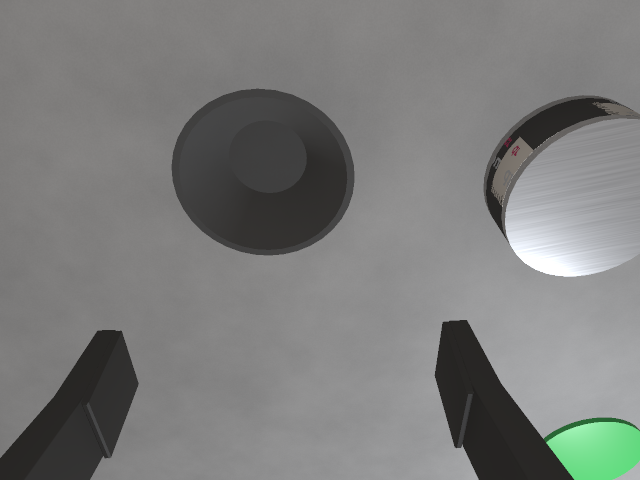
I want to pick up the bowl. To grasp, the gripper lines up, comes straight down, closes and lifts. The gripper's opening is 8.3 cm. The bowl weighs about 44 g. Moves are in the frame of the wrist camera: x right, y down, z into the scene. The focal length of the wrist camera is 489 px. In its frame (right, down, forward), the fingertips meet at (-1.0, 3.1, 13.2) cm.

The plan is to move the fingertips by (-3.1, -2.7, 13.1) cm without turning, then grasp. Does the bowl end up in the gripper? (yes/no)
no

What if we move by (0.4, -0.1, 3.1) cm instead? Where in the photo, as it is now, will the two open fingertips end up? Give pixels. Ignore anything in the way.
(179, 332) and (428, 325)

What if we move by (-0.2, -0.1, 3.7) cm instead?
(167, 328) and (407, 321)

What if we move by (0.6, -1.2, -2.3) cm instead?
(119, 330) and (491, 320)

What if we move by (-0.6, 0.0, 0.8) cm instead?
(119, 351) and (409, 342)
